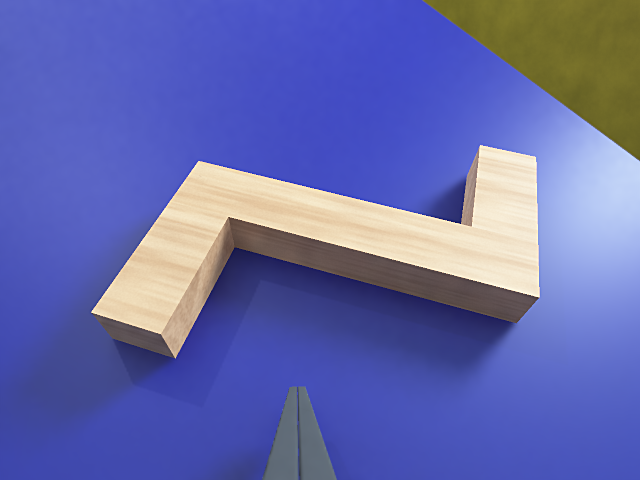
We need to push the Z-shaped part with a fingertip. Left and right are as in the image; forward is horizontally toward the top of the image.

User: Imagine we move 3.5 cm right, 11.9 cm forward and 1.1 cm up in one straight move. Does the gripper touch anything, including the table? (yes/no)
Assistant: yes

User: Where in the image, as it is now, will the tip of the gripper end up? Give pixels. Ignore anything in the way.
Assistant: [372, 156]

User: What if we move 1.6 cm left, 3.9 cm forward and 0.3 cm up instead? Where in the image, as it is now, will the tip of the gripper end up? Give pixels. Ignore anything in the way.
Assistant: [260, 298]

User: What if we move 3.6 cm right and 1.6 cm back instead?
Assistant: [401, 447]

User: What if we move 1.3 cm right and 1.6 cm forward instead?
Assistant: [331, 356]

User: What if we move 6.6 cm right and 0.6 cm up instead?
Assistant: [483, 395]

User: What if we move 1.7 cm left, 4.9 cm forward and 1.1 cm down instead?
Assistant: [263, 294]
